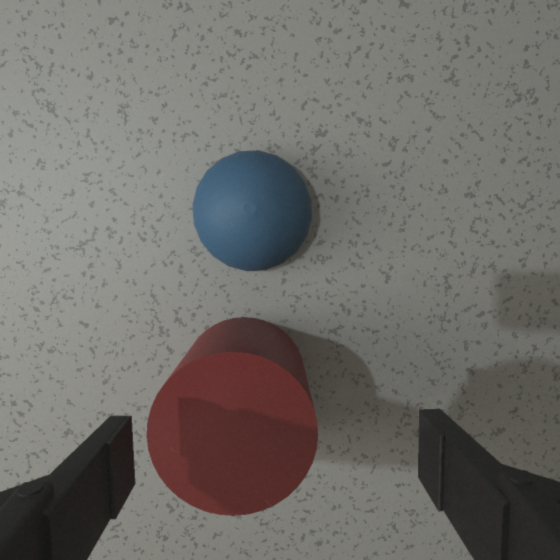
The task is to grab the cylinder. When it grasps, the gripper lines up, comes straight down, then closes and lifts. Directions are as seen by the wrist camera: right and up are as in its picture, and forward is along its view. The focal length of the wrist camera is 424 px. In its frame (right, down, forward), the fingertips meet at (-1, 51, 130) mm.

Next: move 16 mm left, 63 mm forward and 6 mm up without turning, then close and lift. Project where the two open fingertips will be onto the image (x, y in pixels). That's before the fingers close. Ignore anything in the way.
(147, 381) and (339, 377)

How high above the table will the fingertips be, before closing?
29 mm

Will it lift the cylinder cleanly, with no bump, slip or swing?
Yes.
